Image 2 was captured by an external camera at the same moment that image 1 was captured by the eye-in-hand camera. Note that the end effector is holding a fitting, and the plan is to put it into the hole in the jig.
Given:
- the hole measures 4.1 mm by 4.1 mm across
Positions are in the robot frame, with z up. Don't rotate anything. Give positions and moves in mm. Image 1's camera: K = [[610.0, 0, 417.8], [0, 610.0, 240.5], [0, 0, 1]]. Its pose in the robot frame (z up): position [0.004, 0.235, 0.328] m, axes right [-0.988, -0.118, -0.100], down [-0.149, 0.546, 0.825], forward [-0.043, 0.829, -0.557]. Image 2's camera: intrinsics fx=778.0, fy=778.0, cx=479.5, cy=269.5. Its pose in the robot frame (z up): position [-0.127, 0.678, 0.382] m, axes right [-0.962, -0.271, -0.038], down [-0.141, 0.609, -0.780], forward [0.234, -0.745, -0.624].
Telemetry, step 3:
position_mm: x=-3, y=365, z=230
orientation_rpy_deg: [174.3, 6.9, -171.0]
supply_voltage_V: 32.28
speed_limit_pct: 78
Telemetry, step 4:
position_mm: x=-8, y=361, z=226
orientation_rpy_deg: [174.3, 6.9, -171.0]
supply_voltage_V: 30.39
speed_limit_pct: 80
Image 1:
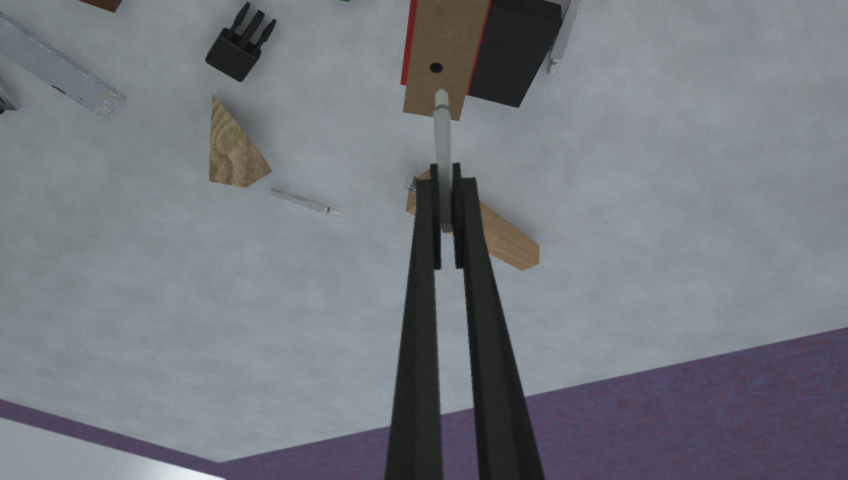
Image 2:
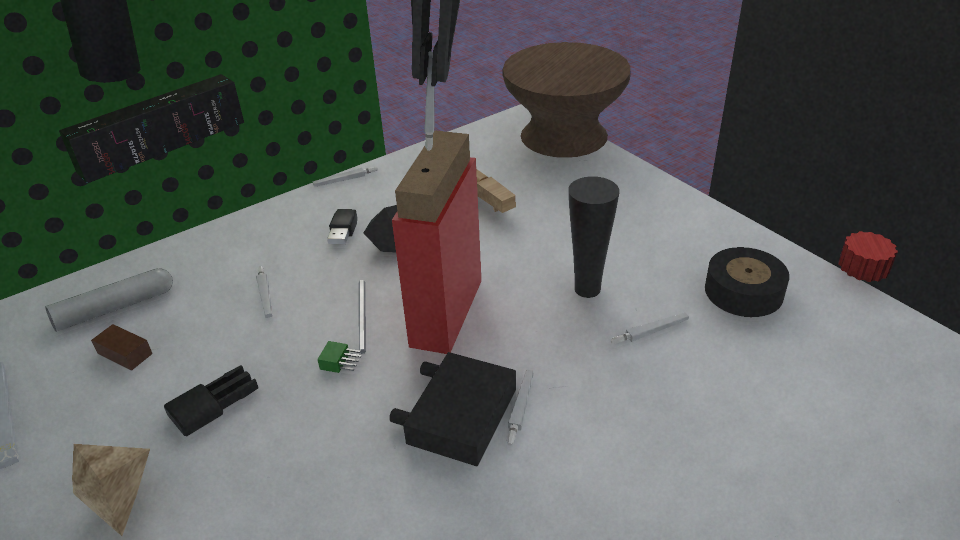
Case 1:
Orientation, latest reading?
[174.3, 6.9, -171.0]
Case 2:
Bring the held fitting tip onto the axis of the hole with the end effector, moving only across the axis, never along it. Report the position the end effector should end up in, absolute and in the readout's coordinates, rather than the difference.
x=-6, y=362, z=226
